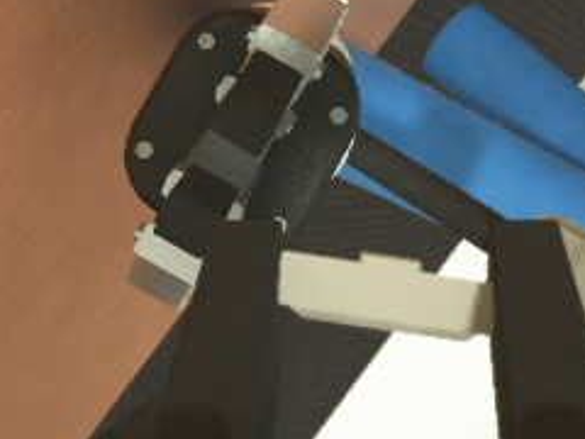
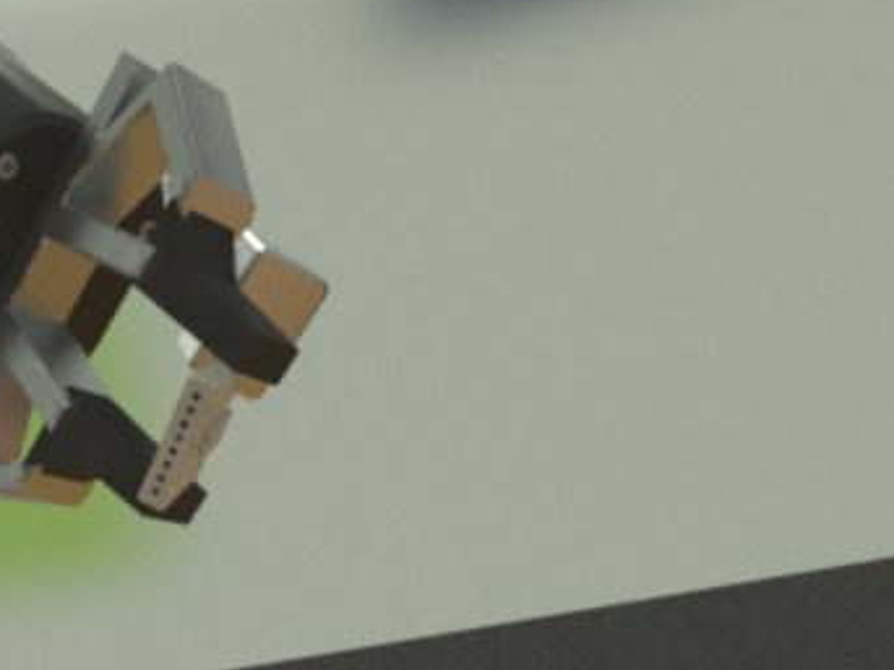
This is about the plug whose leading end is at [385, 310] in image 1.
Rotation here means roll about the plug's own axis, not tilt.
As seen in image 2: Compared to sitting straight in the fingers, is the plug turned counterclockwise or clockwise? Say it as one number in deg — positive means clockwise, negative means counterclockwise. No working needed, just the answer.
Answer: -8
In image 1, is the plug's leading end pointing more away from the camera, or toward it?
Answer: away
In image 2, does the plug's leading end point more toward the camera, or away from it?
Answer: toward
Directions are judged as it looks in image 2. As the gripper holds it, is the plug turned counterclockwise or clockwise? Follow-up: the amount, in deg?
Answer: counterclockwise, 8°
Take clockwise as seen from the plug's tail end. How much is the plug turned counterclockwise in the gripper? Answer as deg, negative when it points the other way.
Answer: -8
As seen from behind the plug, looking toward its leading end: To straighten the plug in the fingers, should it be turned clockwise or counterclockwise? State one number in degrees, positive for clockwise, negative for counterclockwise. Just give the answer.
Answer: -8
